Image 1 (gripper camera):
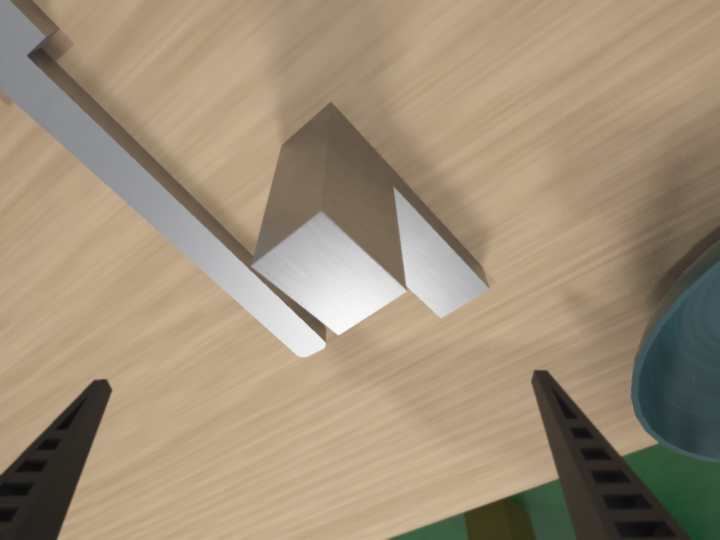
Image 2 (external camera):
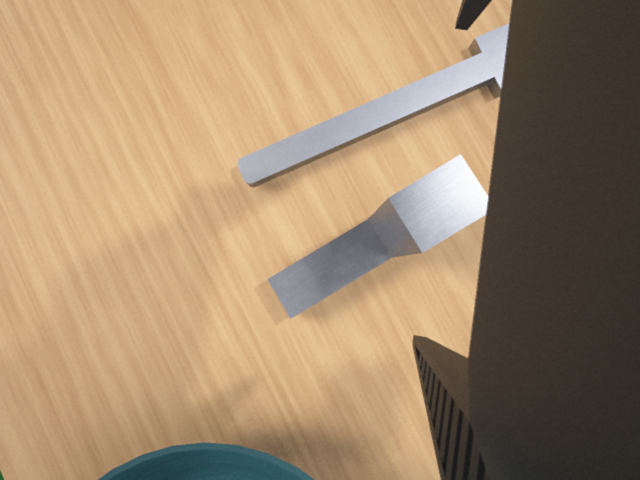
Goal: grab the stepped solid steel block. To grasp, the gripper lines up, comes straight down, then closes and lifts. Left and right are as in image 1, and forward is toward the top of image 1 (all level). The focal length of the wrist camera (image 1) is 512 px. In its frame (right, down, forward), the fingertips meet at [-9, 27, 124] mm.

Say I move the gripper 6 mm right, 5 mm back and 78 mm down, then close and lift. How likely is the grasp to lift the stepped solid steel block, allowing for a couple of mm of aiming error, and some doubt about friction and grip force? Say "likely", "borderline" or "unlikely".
borderline

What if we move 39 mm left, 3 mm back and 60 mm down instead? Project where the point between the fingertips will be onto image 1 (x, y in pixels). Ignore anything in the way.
[213, 245]

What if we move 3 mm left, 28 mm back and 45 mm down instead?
[323, 330]
